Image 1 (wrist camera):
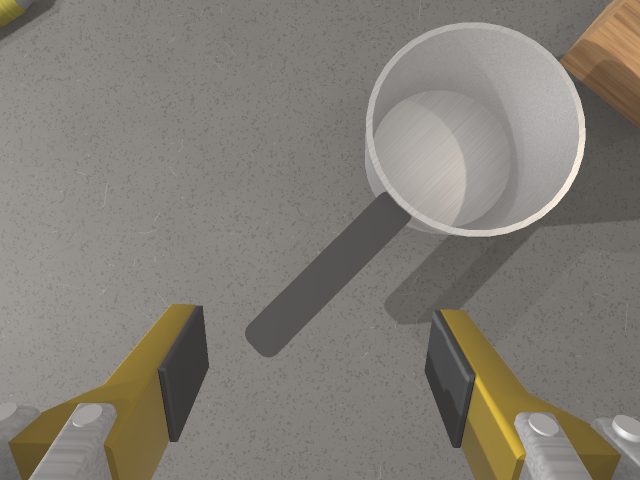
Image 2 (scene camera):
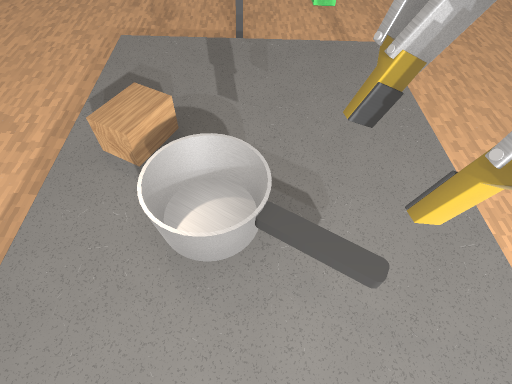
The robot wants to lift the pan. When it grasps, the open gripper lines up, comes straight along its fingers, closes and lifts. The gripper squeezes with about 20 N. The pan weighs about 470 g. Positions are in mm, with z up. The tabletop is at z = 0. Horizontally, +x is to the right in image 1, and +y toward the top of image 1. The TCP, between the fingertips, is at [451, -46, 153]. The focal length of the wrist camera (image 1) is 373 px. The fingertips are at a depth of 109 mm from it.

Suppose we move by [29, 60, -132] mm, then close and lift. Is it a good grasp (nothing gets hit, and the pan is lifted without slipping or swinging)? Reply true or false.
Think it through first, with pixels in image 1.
Open fingertips: [312, 205] and [411, 207]
Their height above the table: 21 mm
Way in: a finger hits the pan at [447, 230].
Answer: false

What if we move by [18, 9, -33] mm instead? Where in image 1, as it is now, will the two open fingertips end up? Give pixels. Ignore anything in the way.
[280, 296] and [449, 300]

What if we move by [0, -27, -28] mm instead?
[227, 398] and [407, 402]
